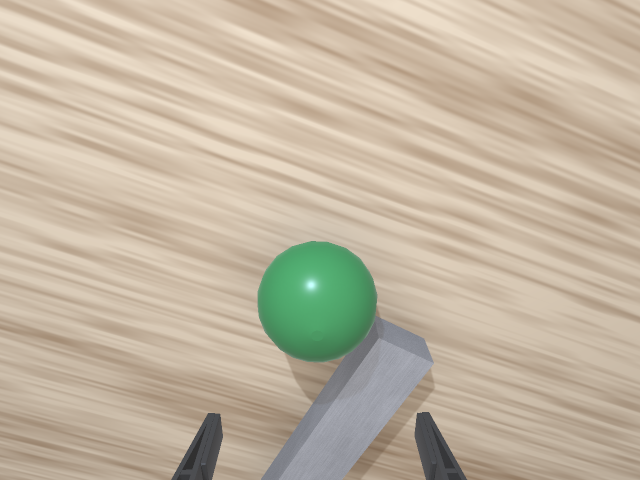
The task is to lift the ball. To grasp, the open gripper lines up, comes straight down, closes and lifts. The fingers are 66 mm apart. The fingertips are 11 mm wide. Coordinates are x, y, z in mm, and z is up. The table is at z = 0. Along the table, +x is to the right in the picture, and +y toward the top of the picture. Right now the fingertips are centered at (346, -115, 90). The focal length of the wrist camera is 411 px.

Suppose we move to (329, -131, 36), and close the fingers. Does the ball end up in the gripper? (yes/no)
no

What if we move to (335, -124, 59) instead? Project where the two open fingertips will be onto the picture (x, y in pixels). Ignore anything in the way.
(212, 382) and (369, 382)

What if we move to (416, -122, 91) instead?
(426, 440) and (616, 439)

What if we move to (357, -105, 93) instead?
(252, 409) and (454, 408)
